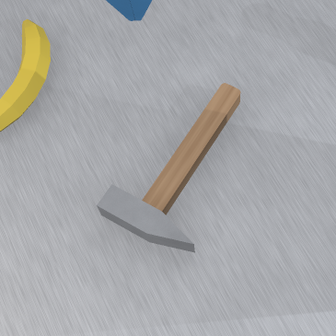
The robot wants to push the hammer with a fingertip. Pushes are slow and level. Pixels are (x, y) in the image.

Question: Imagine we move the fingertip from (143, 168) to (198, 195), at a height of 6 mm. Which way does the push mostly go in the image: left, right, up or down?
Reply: right

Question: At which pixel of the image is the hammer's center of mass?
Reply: (146, 211)

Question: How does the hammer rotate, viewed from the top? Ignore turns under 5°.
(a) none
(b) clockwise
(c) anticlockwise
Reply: b
